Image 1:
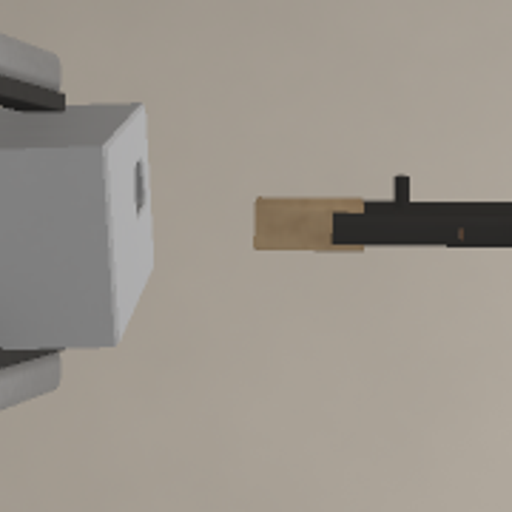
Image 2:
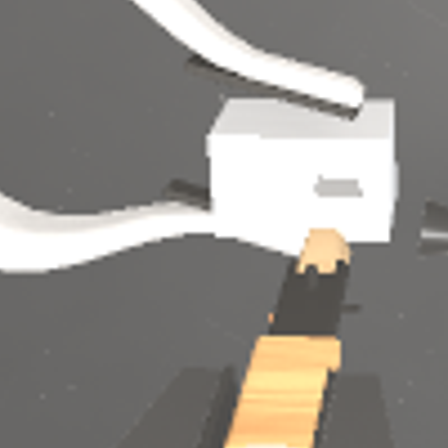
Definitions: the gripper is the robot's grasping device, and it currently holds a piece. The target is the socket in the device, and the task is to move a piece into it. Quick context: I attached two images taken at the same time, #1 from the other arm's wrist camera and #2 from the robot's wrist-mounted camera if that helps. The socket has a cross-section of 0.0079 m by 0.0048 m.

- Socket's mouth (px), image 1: [140, 187]
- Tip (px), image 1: [255, 221]
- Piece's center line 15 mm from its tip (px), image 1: [409, 223]
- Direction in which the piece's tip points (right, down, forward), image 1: [-1.00, -0.01, 0.06]
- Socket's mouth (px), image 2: [337, 183]
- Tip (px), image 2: [325, 240]
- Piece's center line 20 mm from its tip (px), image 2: [305, 321]
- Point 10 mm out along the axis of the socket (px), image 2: [328, 214]
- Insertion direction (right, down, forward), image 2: [0.06, -0.36, 0.93]
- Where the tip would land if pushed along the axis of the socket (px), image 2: [335, 205]
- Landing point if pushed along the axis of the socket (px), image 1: [142, 225]
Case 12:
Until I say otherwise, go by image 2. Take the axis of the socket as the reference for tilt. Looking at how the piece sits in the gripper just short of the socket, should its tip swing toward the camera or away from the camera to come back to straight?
Its tip should swing 2° away from the camera.
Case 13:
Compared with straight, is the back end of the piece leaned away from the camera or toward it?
Away from the camera
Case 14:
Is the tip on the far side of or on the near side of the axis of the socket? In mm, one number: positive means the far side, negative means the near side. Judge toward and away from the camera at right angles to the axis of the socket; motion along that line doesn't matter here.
+3.7
